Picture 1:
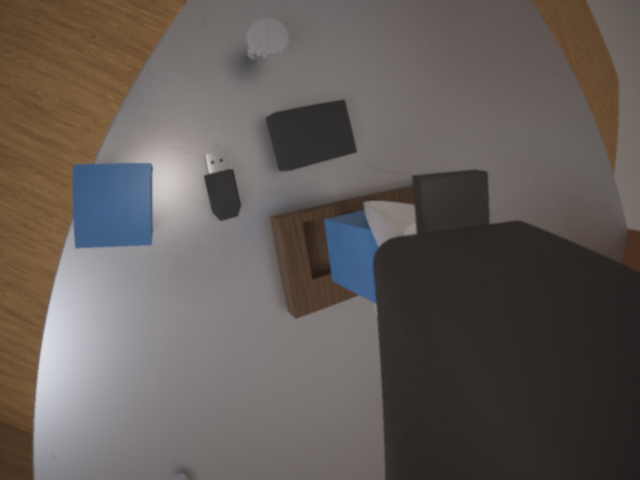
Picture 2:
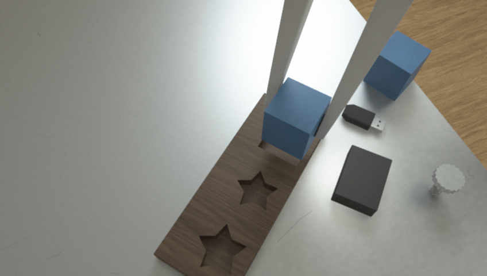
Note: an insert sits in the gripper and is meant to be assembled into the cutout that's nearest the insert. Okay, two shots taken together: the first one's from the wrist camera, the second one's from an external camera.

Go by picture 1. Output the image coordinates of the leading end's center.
[355, 243]

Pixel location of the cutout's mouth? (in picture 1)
[333, 244]

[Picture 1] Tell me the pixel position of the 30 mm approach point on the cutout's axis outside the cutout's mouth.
[358, 253]

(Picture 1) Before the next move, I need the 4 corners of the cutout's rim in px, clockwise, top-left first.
[302, 222], [354, 210], [360, 263], [311, 279]

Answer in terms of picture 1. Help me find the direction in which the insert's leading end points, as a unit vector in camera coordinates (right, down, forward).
[-0.46, -0.16, 0.87]

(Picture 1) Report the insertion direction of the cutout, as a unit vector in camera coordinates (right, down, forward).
[-0.46, -0.16, 0.87]

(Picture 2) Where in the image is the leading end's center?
[291, 132]

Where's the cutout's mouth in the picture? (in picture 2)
[287, 139]

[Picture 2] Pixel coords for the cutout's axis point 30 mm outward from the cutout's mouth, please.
[290, 122]

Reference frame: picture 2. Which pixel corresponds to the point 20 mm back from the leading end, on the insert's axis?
[294, 120]

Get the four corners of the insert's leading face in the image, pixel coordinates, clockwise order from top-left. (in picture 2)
[282, 107], [321, 126], [301, 160], [261, 139]

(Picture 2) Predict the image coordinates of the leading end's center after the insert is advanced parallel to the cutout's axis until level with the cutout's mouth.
[288, 144]

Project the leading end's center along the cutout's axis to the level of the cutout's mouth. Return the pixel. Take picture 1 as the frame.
[337, 237]

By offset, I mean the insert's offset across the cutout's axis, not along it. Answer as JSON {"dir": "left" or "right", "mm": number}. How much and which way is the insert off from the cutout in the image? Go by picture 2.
{"dir": "right", "mm": 2.6}

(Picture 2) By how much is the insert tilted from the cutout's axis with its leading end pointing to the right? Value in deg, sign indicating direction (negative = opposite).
-0.1

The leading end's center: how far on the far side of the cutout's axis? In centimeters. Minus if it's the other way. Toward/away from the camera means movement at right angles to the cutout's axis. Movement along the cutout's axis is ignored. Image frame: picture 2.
-0.45

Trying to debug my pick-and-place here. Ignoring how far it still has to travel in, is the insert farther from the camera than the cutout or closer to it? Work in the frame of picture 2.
Closer

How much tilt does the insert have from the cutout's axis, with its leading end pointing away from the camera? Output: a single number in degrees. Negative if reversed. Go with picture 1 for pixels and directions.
0.0
